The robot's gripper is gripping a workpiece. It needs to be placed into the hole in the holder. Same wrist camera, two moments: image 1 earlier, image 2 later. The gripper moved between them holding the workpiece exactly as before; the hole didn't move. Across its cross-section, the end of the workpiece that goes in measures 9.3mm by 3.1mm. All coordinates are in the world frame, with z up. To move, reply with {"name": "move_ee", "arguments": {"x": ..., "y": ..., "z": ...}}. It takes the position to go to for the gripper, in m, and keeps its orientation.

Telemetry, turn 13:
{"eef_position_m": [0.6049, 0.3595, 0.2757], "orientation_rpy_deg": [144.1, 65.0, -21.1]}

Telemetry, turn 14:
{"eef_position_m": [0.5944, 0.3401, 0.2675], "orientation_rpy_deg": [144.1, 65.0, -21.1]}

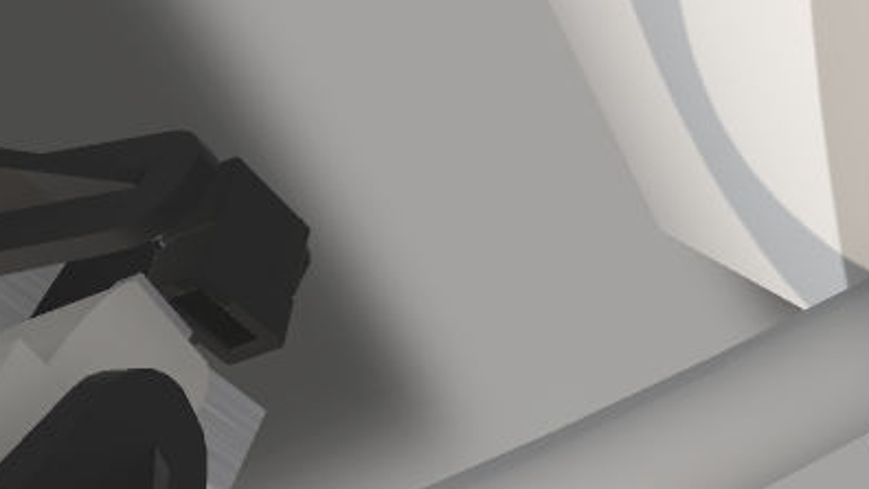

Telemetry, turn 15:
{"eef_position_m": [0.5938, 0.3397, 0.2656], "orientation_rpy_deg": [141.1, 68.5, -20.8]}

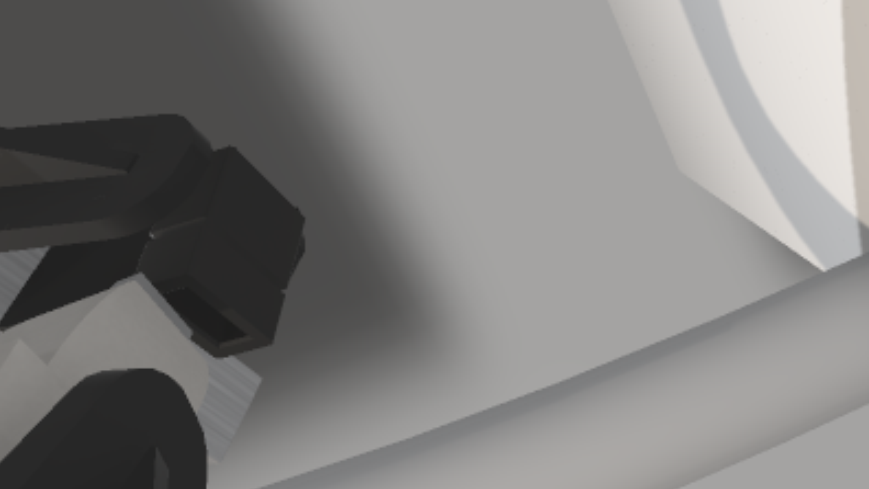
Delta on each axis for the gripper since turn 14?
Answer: [-0.0006, -0.0004, -0.0019]

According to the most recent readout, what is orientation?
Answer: [141.1, 68.5, -20.8]
